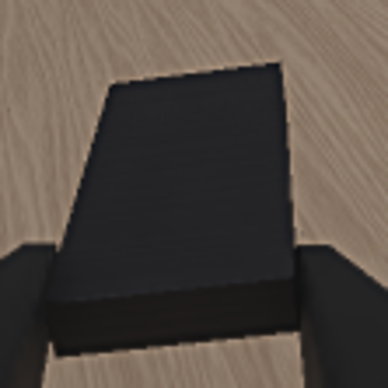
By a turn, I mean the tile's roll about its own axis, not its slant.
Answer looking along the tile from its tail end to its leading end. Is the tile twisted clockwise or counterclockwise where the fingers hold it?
Counterclockwise
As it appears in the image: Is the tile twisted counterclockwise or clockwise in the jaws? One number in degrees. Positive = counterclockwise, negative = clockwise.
+8
